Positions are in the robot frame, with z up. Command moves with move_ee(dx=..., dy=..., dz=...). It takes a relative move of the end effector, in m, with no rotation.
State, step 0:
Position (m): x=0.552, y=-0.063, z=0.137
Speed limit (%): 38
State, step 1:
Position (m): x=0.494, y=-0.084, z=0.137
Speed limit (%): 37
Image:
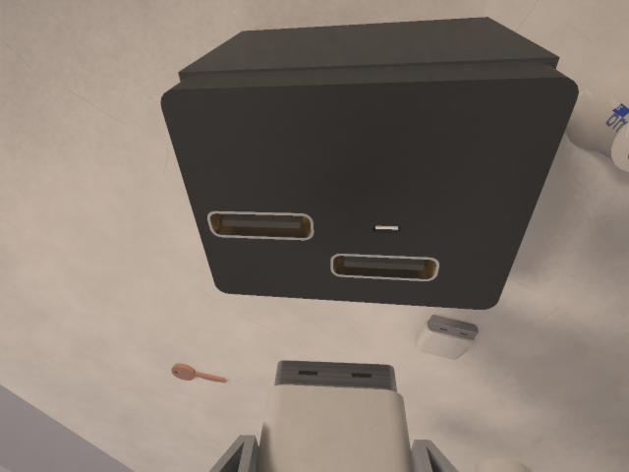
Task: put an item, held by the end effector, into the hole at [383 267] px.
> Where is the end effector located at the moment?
x=0.494, y=-0.084, z=0.137
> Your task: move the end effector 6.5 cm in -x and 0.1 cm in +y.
move_ee(dx=-0.065, dy=0.001, dz=0.000)
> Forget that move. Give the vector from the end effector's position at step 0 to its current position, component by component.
x=-0.058, y=-0.021, z=0.000
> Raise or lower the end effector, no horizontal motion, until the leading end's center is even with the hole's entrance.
move_ee(dx=0.000, dy=0.000, dz=-0.033)
